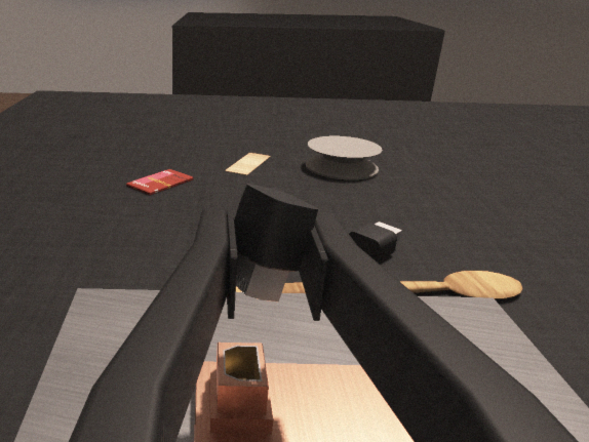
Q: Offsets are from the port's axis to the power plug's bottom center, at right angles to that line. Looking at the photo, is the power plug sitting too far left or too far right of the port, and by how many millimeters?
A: Too far right, 1 mm
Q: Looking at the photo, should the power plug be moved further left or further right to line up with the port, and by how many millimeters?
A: Further left, 1 mm
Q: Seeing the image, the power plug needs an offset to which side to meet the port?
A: The left
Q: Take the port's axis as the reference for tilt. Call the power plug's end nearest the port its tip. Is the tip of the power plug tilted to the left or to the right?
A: The tip is tilted to the left.
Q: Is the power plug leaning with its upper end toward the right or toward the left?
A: Its upper end is leaning toward the right.
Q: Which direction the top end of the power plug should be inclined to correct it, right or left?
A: It should be inclined to the left.
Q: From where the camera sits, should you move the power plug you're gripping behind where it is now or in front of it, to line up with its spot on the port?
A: In front
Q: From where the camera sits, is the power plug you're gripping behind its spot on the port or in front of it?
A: Behind
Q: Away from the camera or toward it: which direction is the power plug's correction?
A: Toward the camera.
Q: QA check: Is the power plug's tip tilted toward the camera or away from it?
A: The tip is tilted 14° toward the camera.
